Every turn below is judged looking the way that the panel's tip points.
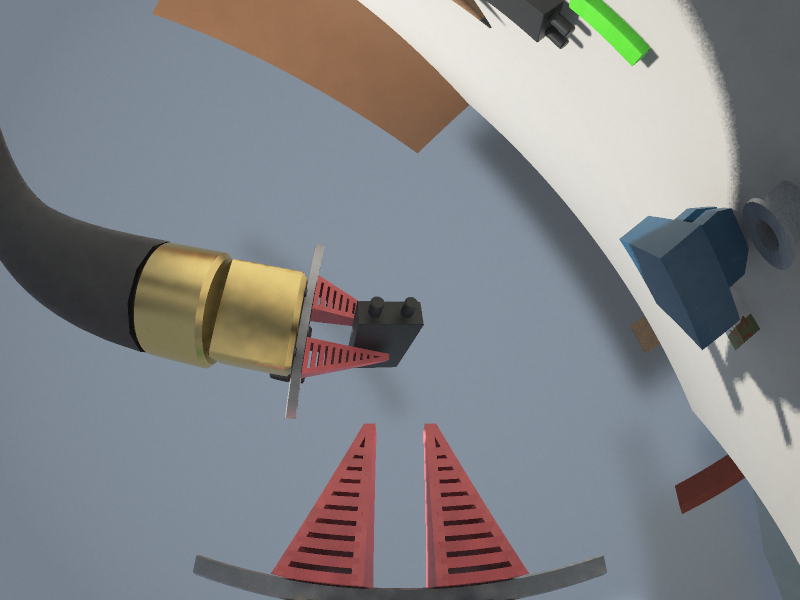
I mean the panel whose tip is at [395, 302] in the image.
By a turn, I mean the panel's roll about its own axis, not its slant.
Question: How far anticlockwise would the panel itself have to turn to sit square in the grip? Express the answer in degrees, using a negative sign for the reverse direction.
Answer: +9
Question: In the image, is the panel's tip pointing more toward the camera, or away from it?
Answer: Toward
